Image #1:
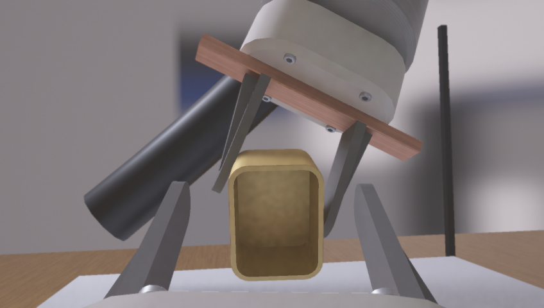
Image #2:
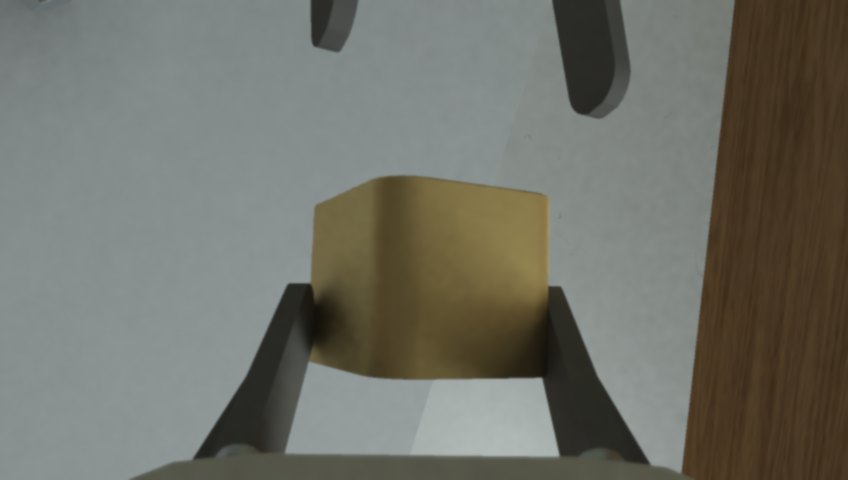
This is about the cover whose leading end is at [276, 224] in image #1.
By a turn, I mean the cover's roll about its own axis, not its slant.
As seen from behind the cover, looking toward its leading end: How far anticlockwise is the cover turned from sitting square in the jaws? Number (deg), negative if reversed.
-27

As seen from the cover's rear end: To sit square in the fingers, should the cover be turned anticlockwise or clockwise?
Anticlockwise

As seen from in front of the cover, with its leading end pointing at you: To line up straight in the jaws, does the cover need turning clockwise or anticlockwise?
Clockwise

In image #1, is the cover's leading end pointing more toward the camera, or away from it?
Toward
